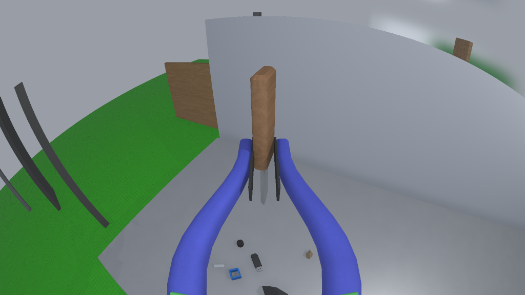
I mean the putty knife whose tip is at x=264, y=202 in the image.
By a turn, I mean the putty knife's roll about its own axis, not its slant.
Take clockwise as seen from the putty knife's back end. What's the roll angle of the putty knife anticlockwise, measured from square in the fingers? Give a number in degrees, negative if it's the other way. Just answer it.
-15
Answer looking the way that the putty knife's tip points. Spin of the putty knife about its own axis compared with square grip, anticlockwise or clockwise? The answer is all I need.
Clockwise
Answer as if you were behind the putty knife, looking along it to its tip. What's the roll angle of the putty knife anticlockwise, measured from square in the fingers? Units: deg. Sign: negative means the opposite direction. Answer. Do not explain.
-15
